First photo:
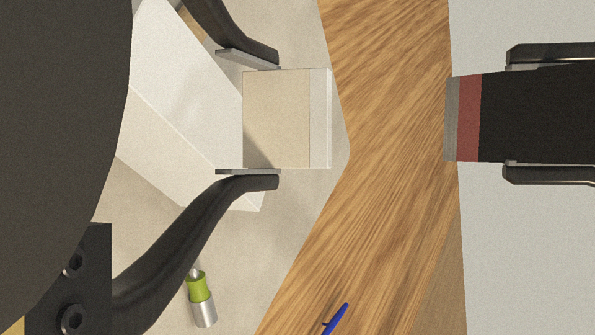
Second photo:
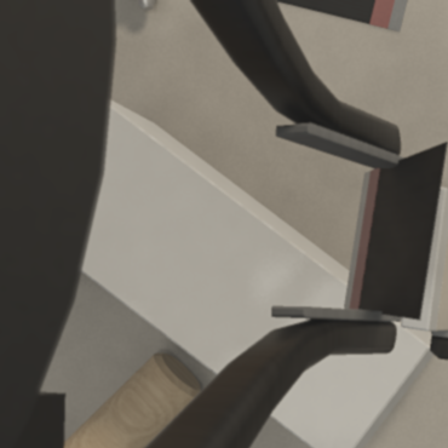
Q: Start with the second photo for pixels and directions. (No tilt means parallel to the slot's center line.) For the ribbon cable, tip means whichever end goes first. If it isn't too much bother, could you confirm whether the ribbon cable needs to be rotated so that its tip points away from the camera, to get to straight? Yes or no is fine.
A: No
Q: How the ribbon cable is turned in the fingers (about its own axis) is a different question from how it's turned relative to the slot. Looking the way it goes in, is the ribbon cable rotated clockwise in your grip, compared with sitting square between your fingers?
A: Yes
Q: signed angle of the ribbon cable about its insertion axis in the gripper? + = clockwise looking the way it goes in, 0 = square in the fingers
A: +7°
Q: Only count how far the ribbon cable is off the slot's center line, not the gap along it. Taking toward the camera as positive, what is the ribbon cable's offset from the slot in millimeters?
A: -1.9 mm
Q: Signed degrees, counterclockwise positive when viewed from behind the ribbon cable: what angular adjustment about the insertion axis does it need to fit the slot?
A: +2
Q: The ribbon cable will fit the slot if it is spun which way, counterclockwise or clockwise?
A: counterclockwise
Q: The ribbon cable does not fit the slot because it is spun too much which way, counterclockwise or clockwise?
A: clockwise
